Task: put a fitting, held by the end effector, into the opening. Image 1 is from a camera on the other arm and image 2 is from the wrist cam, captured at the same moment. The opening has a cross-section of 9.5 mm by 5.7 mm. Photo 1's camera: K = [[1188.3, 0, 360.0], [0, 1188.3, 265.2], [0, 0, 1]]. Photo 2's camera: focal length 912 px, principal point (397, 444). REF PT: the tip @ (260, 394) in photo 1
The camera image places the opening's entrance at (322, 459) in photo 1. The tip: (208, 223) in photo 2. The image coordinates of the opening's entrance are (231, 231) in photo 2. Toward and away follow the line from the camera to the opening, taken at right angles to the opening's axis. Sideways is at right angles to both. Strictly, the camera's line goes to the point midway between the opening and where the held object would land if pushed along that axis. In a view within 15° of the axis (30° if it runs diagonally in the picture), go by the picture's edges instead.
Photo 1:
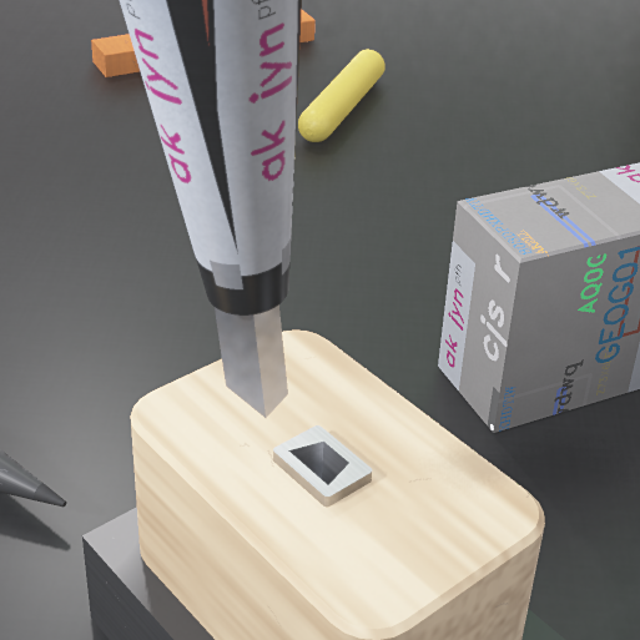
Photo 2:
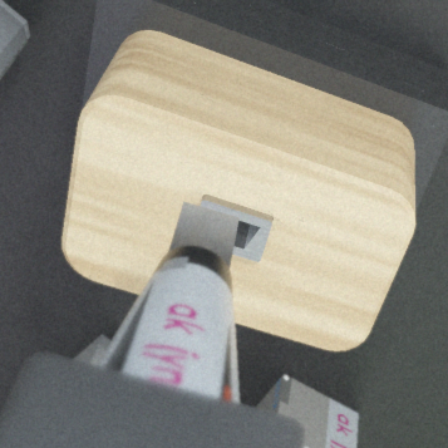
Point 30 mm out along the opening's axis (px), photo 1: (330, 299)
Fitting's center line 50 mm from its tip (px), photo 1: (218, 49)
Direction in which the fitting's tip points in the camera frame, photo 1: [0.04, 0.80, 0.60]
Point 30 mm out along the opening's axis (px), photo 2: (206, 329)
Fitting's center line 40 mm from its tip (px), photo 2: (172, 368)
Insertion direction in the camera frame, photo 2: [0.01, -0.69, 0.72]
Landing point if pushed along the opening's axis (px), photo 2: (229, 152)
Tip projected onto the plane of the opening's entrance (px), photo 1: (259, 520)
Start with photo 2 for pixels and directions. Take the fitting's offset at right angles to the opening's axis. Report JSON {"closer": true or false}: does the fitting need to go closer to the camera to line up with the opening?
{"closer": false}
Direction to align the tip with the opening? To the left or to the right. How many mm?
Right, 4.1 mm
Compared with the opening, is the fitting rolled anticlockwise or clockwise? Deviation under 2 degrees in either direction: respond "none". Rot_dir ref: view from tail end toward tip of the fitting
none
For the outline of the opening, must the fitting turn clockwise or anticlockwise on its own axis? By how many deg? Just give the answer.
Clockwise, 1 degree
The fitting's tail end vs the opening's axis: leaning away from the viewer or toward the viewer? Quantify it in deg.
Toward, 6 degrees
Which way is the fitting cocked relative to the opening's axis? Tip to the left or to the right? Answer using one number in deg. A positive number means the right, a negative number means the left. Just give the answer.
-1
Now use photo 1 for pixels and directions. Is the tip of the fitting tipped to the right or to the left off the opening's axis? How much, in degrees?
Right, 5 degrees
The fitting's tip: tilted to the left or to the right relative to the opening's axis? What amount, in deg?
Right, 5 degrees
